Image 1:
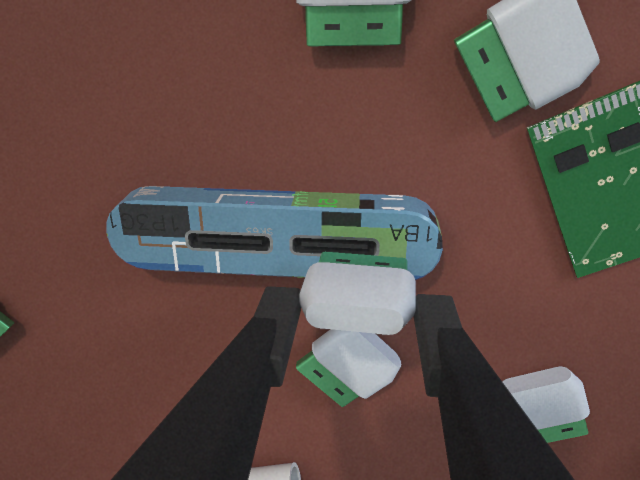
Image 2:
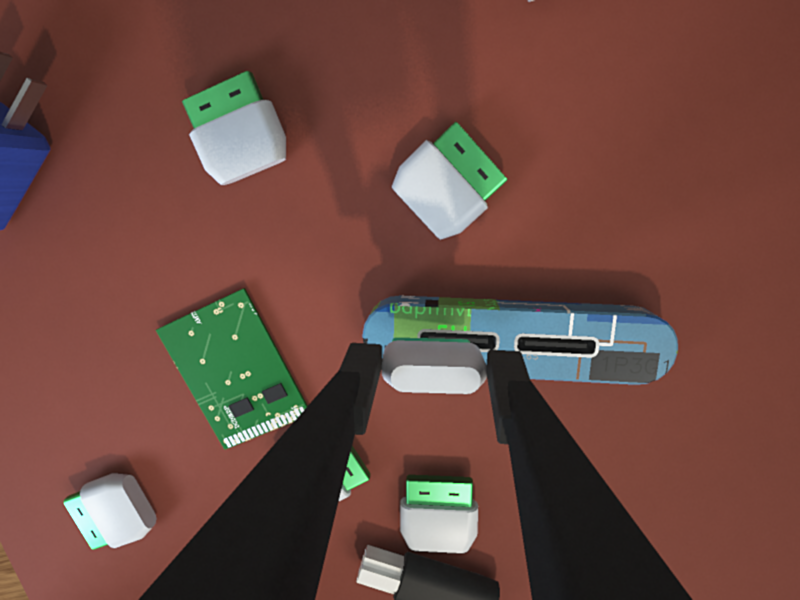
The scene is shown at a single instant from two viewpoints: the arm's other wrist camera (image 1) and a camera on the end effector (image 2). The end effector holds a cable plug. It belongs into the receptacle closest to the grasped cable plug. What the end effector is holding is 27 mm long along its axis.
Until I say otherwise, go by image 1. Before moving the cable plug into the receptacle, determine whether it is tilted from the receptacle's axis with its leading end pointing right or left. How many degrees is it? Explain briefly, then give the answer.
Leading end at (363,261)
20 mm back along its center line: (356,301)
If it were straight, that would be at (362,302)
The difference has a component of 5.6 px left
At about 4.13 px/mm, that's 5.6 / 4.13 = 1.4 mm
Its back end leans asin(1.4 / 20) = 4° that way, so its leading end points right
Answer: right, 4°
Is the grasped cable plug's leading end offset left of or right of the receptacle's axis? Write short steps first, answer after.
Leading end at (363,261), receptacle at (334,246)
Gap along the axis ≈ 7.1 mm
Pushed straight in, it lands at (363,249)
Its miss has a component of 29.9 px right
Scale that way ≈ 3.49 px/mm
Offset = 29.9 / 3.49 = 8.6 mm
Answer: right
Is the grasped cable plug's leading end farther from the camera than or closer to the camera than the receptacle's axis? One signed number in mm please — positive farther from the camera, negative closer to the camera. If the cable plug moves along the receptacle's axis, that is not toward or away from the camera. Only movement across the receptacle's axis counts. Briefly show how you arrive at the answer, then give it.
Image 1: leading end at (363,261), receptacle at (334,246)
Image 2: leading end at (430,345), receptacle at (458,340)
Let g be the gap along the axis, d the offset away from image 1's camera, and s the offset to the right in image 1
s ≈ 8.6 mm
In image 1 it looks 2.9 mm out along the axis: 0.47 g + 0.88 d - 0.05 s = 2.9
In image 2 it looks 0.6 mm out along the axis: 0.31 g - 0.93 d - 0.18 s = 0.6
Solving: g = 7.0 mm, d = 0.0 mm
Answer: 0.0
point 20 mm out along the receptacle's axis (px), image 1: (329,283)
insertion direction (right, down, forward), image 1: [0.09, -0.46, 0.89]
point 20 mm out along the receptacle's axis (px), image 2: (460,362)
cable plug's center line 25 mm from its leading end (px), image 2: (435,376)
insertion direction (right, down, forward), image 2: [0.08, -0.23, 0.97]
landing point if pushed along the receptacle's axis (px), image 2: (431,338)
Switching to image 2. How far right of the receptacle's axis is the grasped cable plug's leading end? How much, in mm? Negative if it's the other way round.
-8.5
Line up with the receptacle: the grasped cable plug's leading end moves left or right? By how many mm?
right, 8.5 mm
